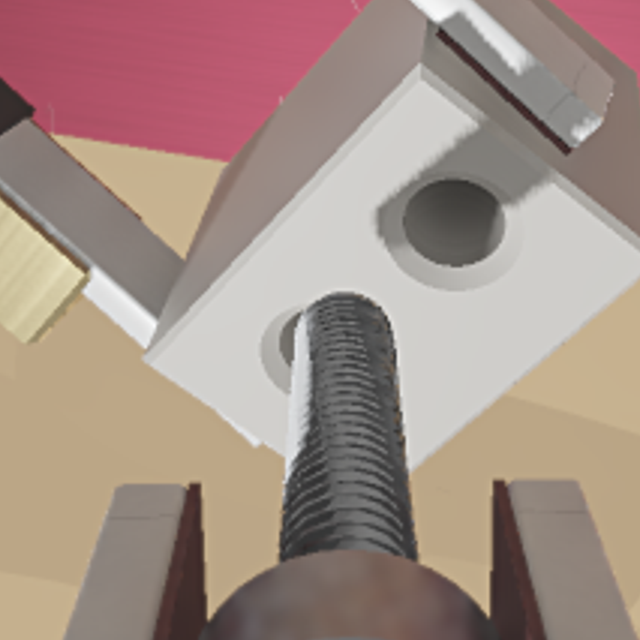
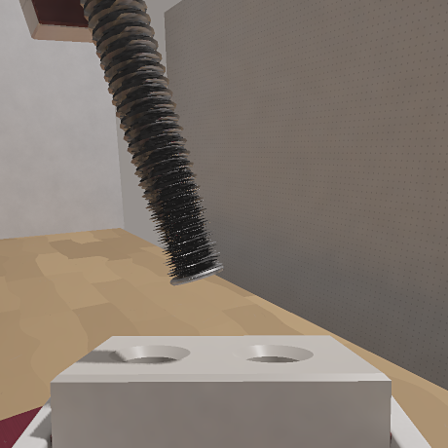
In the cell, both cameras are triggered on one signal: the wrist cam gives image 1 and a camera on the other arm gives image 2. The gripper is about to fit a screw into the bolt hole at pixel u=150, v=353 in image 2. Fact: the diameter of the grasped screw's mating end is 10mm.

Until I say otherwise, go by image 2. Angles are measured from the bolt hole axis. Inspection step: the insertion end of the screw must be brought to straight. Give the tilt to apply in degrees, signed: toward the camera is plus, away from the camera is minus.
2°

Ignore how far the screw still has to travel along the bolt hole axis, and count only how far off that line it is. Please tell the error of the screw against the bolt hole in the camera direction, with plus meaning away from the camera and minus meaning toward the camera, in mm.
-6.4 mm

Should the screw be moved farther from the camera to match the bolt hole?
Yes

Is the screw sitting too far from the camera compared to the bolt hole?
No

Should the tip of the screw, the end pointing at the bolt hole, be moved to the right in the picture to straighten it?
No

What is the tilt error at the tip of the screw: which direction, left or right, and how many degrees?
Right, 17°

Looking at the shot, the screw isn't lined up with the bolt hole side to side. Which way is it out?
Right

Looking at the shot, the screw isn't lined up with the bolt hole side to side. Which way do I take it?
Left
